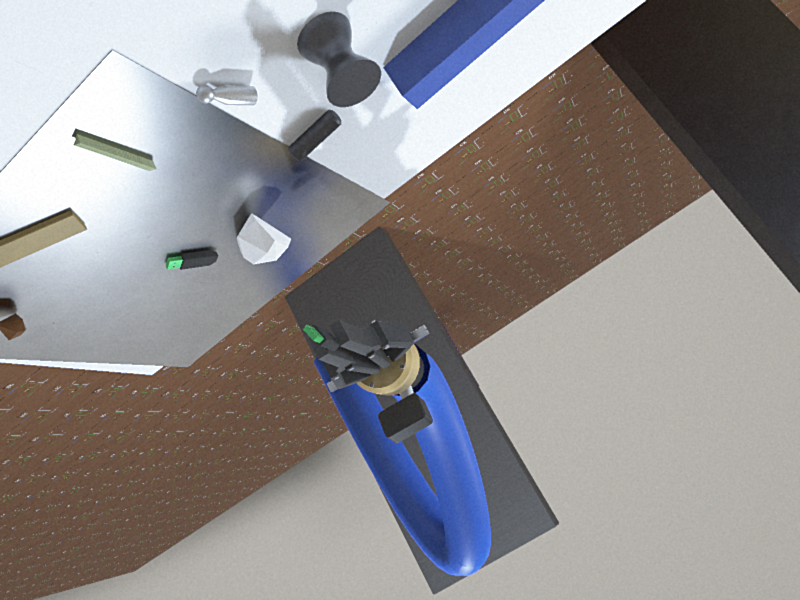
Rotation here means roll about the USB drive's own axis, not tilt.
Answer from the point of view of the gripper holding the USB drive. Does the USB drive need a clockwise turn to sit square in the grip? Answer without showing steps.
No
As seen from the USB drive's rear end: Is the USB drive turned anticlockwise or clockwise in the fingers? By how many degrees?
16 degrees clockwise
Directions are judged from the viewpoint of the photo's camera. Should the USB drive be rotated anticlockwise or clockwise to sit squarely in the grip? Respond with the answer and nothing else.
Clockwise
